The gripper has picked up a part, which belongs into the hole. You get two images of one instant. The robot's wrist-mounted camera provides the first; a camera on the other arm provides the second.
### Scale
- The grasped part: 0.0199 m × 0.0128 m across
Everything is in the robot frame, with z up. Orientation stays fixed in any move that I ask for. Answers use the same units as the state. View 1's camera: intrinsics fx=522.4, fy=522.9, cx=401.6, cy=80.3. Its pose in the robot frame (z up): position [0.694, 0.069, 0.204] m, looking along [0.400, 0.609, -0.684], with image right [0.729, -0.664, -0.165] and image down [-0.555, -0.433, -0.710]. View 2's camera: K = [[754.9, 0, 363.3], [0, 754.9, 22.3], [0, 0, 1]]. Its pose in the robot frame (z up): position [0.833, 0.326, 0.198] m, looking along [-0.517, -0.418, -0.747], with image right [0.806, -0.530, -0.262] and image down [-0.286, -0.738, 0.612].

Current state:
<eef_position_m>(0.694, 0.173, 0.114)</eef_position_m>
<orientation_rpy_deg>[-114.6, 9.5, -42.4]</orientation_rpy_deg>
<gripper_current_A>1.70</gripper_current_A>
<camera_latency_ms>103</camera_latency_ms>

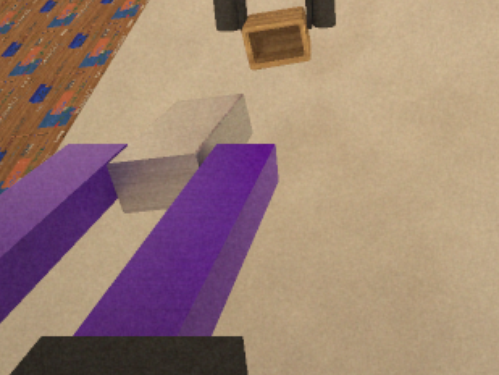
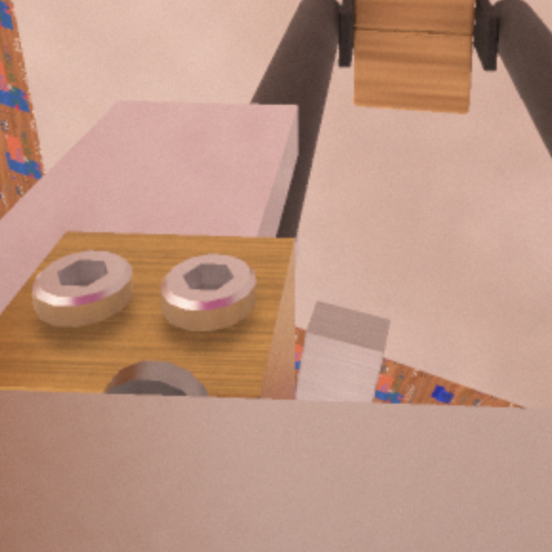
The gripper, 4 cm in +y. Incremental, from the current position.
(0.000, 0.040, 0.000)
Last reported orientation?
[-114.6, 9.5, -42.4]
